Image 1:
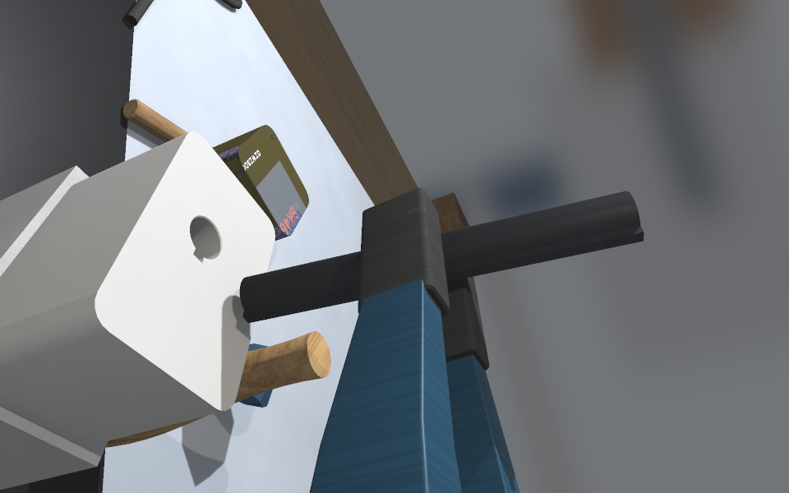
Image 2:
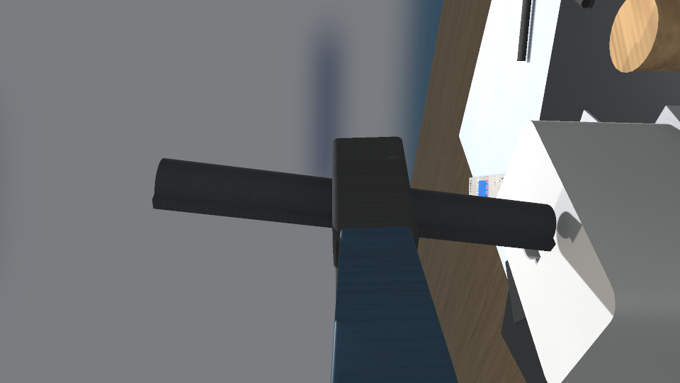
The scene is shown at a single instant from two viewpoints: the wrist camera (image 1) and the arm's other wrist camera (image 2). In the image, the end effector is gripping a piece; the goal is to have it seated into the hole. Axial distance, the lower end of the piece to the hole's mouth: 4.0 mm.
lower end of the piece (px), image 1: [250, 297]
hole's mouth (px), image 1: [206, 237]
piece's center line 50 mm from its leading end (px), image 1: [451, 253]
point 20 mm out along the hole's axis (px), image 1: [277, 211]
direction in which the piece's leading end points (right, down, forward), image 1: [-0.96, 0.22, 0.18]
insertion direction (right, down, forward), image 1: [-0.92, 0.30, 0.27]
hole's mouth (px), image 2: [530, 239]
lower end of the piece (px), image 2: [544, 225]
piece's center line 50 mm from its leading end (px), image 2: [337, 202]
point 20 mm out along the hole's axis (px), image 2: [457, 238]
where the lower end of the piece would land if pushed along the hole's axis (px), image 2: [560, 225]
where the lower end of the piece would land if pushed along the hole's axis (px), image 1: [237, 301]
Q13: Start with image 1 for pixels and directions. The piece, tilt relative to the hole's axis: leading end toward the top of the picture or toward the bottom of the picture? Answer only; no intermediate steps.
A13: up
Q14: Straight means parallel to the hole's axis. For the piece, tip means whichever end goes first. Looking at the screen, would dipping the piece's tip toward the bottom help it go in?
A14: Yes
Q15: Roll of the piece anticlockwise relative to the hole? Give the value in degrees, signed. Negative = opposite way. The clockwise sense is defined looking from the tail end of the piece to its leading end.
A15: 1
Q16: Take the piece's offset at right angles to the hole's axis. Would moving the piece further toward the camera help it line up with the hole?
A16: Yes
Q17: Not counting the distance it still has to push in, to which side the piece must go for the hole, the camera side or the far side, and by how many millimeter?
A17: To the camera side, 2.4 mm.
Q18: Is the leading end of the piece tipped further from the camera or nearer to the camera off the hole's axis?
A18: nearer
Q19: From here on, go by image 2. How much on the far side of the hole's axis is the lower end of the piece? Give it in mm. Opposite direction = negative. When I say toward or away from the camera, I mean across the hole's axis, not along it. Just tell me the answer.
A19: -16.9
